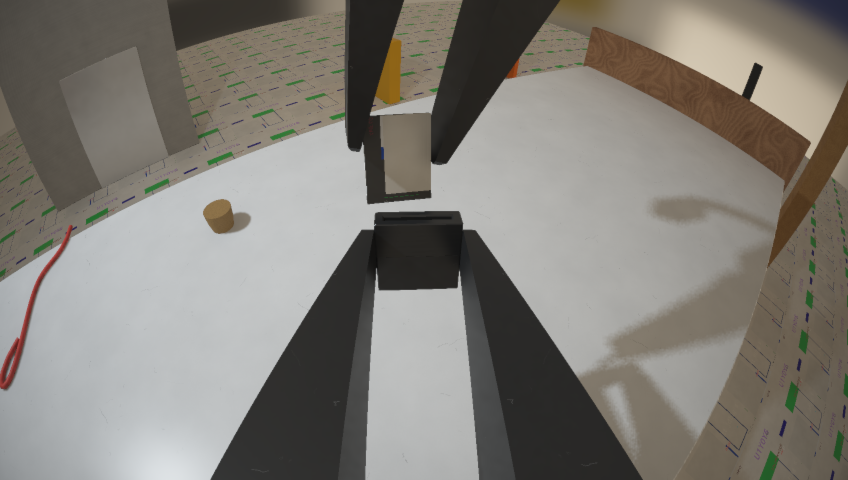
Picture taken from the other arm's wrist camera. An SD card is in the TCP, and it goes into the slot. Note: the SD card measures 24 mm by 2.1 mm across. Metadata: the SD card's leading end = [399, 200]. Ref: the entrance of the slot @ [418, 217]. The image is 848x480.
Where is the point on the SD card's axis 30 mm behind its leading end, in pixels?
[396, 119]

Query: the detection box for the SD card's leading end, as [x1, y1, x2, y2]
[366, 196, 431, 204]

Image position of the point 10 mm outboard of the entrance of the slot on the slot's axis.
[418, 192]

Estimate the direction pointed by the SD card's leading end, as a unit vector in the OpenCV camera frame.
[0.01, 0.90, 0.44]

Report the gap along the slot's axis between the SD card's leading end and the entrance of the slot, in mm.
3.0 mm

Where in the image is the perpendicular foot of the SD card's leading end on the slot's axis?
[418, 209]

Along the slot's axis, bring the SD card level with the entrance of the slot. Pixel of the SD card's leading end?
[399, 207]

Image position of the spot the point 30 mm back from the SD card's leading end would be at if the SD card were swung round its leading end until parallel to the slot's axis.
[398, 122]

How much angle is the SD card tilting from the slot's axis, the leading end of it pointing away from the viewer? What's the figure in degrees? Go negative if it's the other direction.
-8

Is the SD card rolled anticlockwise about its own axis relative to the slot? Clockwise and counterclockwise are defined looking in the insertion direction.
yes

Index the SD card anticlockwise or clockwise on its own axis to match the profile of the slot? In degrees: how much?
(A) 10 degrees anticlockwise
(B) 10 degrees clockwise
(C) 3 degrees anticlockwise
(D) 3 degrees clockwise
B

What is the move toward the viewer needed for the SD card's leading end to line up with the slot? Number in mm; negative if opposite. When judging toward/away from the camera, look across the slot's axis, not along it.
+7.4

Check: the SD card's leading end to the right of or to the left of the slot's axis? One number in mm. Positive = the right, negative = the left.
-6.9
